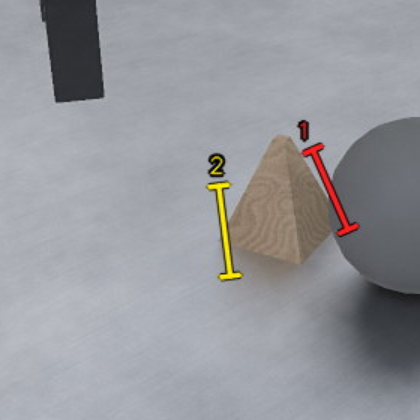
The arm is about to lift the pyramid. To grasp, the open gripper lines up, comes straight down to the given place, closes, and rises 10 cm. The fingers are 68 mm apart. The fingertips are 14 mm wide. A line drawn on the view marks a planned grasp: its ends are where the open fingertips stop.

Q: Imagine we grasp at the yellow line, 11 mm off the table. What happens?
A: A finger catches its edge, and pushes it aside.
